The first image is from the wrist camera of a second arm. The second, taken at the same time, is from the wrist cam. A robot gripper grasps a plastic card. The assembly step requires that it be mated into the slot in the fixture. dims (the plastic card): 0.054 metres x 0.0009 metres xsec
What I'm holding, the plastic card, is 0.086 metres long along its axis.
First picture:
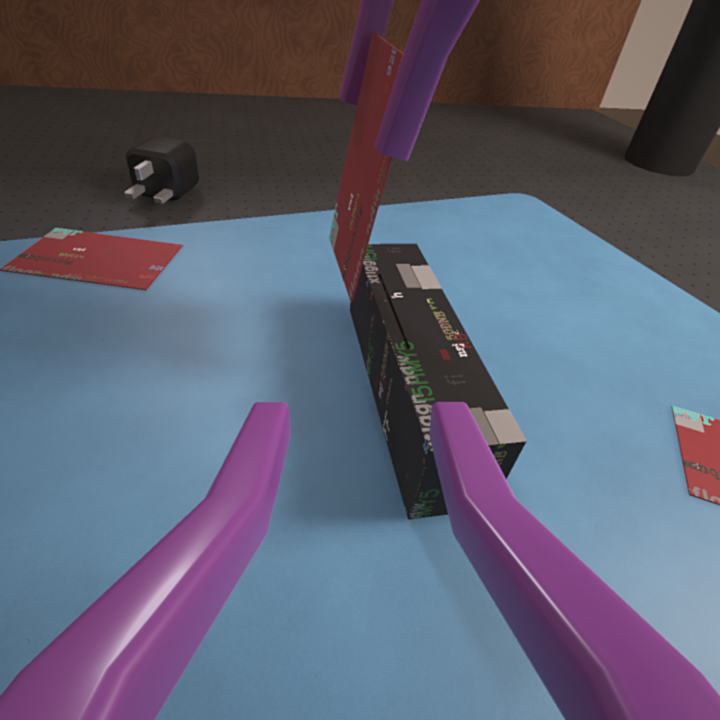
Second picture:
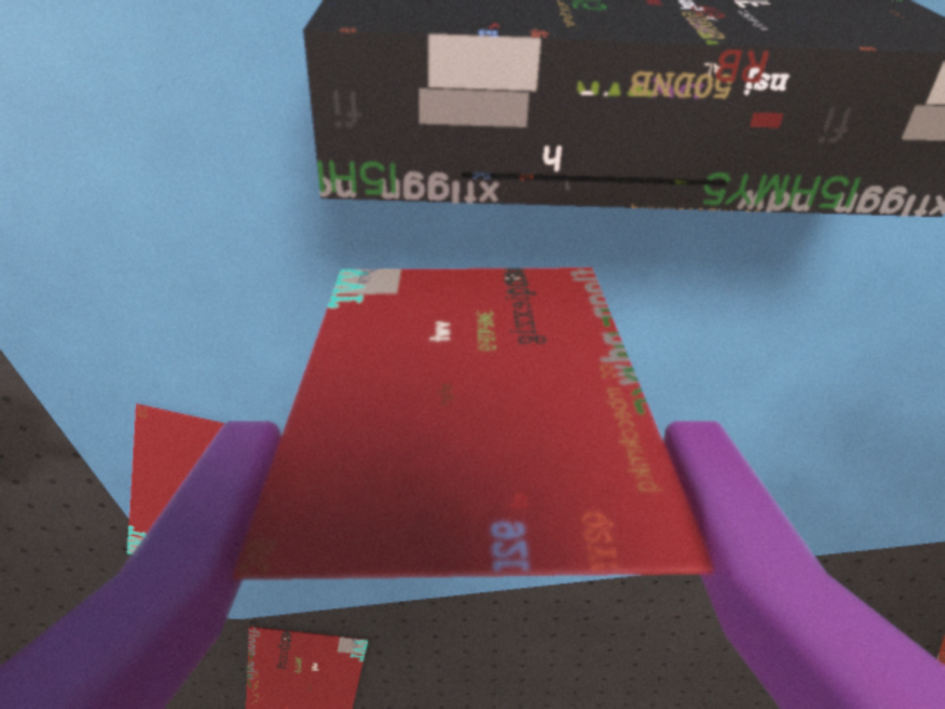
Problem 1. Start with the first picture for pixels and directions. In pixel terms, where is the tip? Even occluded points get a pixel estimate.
(339, 267)
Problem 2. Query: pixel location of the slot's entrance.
(392, 307)
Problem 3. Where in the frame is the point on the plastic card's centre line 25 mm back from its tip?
(351, 216)
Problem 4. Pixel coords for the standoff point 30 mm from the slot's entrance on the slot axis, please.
(403, 244)
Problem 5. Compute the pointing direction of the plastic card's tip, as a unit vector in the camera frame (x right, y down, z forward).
[-0.24, 0.73, 0.64]
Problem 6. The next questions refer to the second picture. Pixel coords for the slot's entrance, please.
(594, 179)
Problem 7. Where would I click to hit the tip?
(466, 270)
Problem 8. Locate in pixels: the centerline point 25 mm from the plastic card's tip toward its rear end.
(468, 323)
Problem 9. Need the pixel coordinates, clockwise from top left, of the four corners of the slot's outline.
(466, 172), (721, 180), (720, 185), (466, 178)
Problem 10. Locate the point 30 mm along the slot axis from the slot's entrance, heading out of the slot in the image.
(617, 254)
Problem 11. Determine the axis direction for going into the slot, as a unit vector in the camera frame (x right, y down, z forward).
[0.00, -0.62, 0.78]
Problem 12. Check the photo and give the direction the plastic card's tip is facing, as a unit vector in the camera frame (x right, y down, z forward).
[-0.02, -0.50, 0.87]
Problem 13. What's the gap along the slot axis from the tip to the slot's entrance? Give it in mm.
5 mm
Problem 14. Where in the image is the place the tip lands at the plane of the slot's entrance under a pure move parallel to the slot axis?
(466, 258)
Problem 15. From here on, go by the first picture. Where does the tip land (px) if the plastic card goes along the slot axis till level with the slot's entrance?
(338, 276)
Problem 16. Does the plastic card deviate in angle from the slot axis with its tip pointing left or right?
left
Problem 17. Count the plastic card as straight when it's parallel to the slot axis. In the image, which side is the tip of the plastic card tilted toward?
Left
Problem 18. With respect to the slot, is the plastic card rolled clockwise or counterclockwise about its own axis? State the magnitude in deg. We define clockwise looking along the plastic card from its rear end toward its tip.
2° counterclockwise
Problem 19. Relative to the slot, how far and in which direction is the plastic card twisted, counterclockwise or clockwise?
It's twisted 2° counterclockwise.
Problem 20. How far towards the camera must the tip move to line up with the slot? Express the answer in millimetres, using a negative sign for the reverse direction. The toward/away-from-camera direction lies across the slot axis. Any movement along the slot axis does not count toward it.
+20
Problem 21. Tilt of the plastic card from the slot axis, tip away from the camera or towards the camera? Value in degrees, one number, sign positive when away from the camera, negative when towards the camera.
-2
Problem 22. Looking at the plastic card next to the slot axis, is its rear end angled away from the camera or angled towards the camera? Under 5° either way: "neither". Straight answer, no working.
neither
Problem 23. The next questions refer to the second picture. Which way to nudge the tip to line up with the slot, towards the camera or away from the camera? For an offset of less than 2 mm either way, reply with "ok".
towards
